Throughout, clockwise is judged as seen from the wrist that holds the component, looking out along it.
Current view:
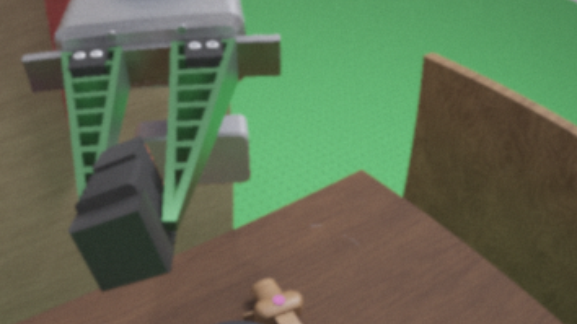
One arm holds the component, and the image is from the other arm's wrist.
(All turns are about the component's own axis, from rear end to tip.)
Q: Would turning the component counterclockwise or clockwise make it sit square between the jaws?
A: Counterclockwise
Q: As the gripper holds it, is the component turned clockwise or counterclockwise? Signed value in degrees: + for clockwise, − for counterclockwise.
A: 19
